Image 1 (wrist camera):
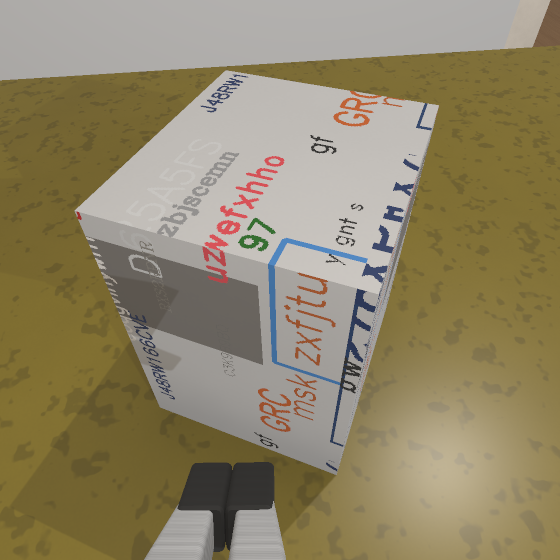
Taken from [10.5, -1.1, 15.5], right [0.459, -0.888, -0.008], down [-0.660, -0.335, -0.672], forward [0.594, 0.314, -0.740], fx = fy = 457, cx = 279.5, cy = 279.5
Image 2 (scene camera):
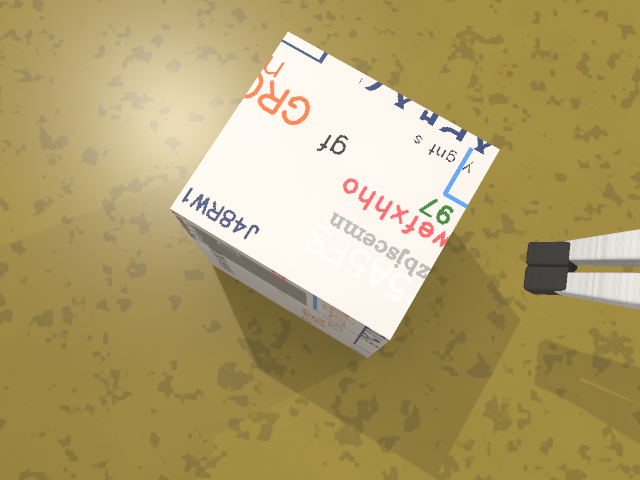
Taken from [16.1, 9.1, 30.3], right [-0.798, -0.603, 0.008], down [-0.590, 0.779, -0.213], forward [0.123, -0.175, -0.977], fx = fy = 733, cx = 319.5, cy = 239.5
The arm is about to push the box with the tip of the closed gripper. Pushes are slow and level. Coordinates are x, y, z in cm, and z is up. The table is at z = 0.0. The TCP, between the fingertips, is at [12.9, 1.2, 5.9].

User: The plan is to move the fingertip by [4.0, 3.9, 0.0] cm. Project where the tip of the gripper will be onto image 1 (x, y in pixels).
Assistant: [188, 283]

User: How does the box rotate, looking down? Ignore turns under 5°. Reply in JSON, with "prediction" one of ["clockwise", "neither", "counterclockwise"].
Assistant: {"prediction": "clockwise"}
